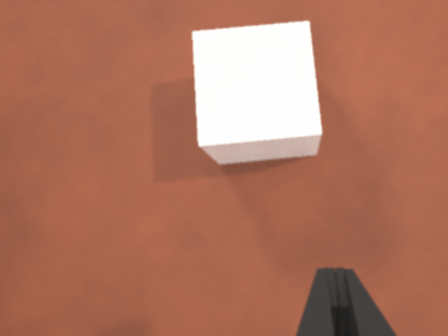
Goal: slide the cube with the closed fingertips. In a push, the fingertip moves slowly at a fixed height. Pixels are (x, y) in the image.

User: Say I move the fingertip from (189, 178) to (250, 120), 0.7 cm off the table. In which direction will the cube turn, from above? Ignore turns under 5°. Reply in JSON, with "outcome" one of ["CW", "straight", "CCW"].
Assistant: {"outcome": "CCW"}
